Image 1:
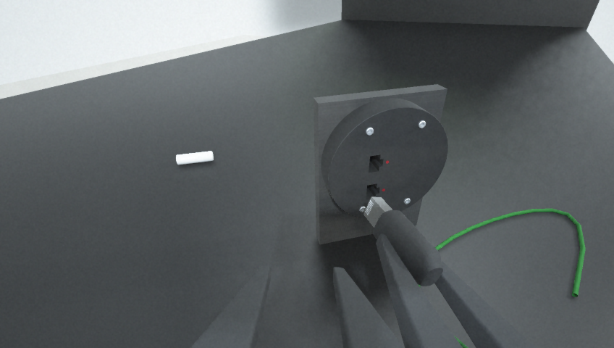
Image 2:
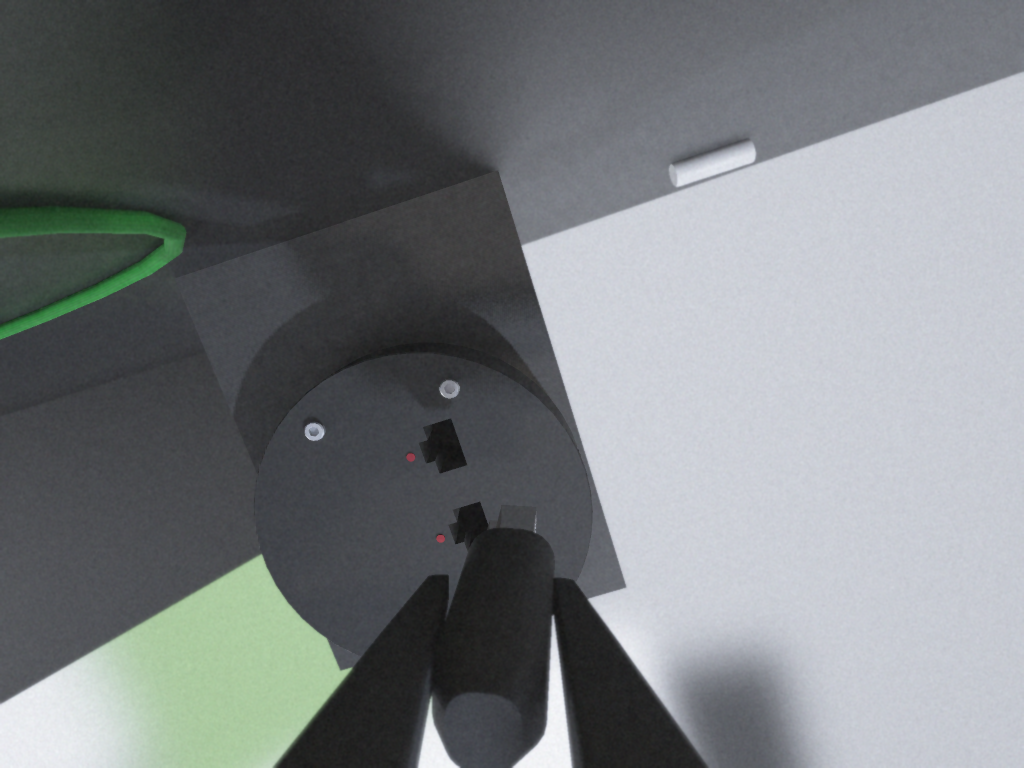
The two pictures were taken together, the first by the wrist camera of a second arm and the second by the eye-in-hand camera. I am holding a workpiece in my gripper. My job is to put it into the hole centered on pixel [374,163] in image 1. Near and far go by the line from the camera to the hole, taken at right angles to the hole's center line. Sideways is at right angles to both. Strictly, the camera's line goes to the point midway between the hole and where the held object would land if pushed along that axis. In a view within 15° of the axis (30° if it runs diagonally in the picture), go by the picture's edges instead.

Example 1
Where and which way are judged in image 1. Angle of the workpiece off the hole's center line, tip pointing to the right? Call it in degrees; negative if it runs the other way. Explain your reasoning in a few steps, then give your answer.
Tip at [372, 205]
30 mm back along its center line: [404, 244]
If it were straight, that would be at [398, 245]
The difference has a component of 5.2 px to the right
At about 2.19 px/mm, that's 5.2 / 2.19 = 2.4 mm
Its back end leans asin(2.4 / 30) = 5° that way, so its tip points to the left
Answer: -5

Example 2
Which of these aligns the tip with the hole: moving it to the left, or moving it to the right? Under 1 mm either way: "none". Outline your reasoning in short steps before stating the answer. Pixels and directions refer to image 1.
Tip at [372, 205], hole at [374, 163]
Gap along the axis ≈ 28.0 mm
Pushed straight in, it lands at [353, 177]
Its miss has a component of 25.2 px to the left
Scale that way ≈ 1.64 px/mm
Offset = 25.2 / 1.64 = 15.4 mm
Answer: right

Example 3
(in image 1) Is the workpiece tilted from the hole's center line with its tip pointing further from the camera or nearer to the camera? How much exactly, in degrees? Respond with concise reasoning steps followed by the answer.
If it were straight, the workpiece would be seen about 46° from end-on
It's seen about 49° from end-on
Its back end leans 49 - 46 = 3° further from the camera, so its tip points nearer to the camera
Answer: 3 degrees nearer

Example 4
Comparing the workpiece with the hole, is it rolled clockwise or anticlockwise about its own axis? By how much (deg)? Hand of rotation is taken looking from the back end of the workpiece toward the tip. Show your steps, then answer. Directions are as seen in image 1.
Across its tip, its midline runs from [368, 214] to [376, 196]
Matched to the hole, that would run from [371, 213] to [373, 197]
So it's rolled about 20° clockwise
Answer: 20 degrees clockwise
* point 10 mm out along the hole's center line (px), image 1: [381, 172]
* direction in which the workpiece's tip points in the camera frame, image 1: [-0.33, -0.51, 0.80]
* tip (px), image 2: [518, 533]
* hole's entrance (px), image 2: [474, 527]
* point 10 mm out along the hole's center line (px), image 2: [471, 547]
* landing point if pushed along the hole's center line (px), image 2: [516, 481]

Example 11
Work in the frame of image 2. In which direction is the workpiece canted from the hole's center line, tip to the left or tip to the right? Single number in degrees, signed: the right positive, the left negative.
5

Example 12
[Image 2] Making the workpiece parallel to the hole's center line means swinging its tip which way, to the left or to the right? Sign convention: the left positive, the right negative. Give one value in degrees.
5
